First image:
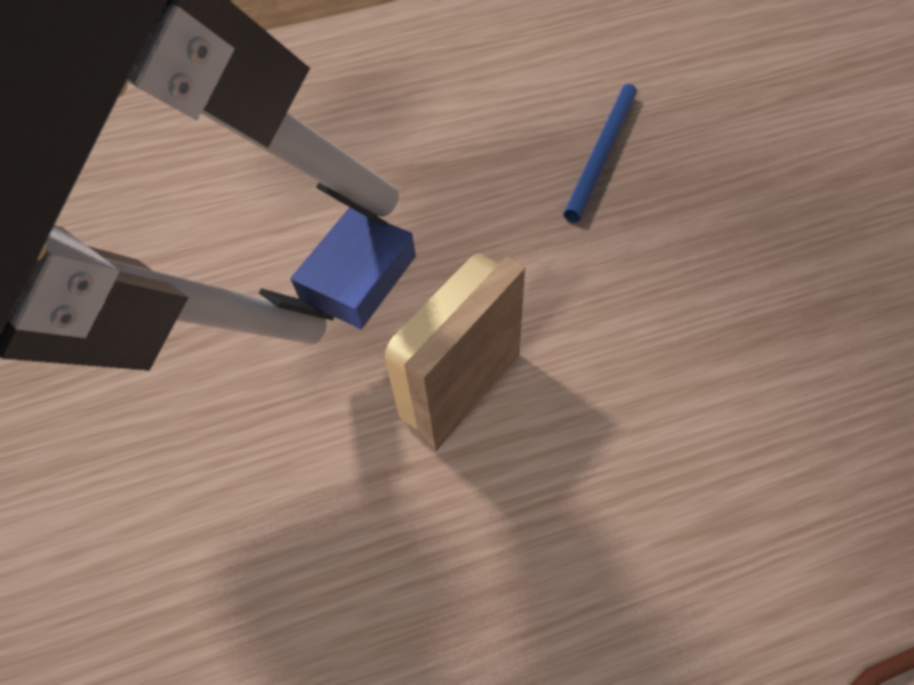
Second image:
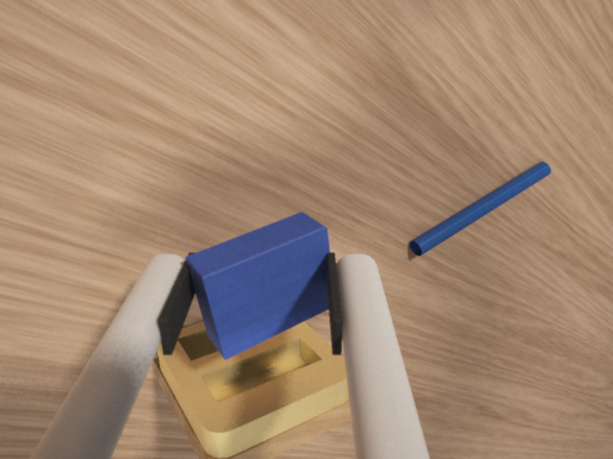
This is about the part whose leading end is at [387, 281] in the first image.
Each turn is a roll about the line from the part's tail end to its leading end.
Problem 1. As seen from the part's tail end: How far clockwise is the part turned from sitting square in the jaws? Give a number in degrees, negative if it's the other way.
-31
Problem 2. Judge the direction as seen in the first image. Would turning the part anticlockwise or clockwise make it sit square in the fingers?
anticlockwise
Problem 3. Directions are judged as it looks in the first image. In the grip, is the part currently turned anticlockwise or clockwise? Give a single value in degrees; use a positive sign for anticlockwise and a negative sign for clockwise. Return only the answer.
-31
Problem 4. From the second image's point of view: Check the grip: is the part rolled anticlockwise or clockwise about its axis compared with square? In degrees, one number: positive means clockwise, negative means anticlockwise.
-31
